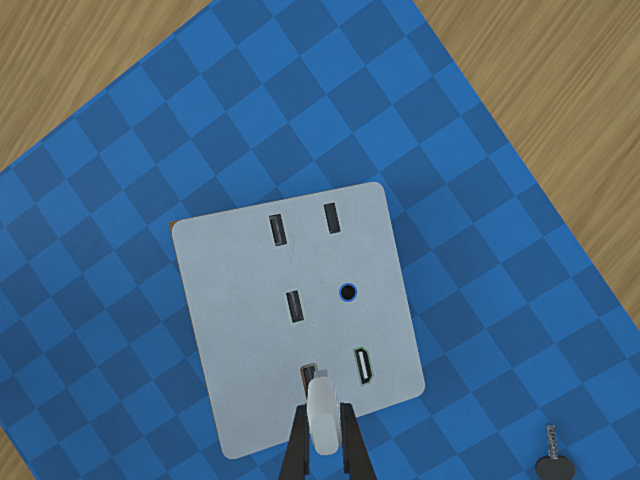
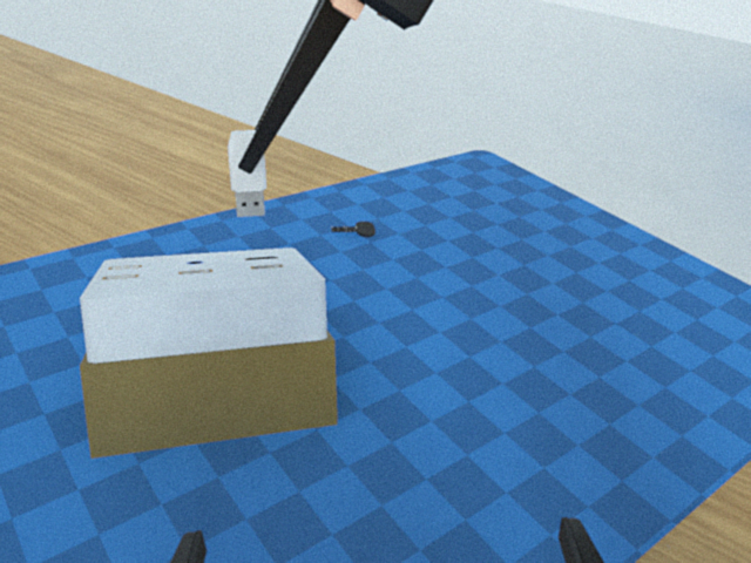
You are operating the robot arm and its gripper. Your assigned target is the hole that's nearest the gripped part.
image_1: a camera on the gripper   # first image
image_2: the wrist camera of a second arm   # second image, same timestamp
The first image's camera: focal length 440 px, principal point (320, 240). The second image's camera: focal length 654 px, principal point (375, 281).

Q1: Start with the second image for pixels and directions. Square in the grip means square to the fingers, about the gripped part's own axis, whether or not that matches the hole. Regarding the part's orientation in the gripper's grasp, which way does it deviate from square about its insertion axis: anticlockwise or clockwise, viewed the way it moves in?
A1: Anticlockwise

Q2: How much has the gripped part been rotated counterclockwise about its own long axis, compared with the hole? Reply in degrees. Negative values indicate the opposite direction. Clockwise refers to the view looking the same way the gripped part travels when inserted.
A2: -3

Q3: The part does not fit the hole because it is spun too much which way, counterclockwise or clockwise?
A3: clockwise

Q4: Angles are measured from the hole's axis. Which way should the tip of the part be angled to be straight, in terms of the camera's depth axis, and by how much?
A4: Toward the camera, 14°

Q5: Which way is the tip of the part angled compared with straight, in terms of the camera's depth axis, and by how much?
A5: Away from the camera, 14°

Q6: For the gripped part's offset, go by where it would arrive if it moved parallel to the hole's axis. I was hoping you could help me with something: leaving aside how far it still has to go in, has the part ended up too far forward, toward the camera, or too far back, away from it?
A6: forward

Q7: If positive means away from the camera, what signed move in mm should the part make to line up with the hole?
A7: +1.0 mm
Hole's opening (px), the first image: (311, 381)
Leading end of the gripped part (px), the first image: (323, 386)
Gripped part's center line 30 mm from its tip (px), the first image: (324, 423)
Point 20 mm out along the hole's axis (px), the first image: (324, 398)
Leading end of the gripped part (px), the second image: (250, 214)
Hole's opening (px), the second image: (266, 266)
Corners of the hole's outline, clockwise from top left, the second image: (252, 266), (279, 264), (281, 266), (253, 268)
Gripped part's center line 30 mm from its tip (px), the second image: (246, 147)
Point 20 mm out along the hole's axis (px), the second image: (264, 222)
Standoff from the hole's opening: 24.1 mm
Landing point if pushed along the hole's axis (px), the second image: (254, 267)
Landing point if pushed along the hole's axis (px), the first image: (307, 368)
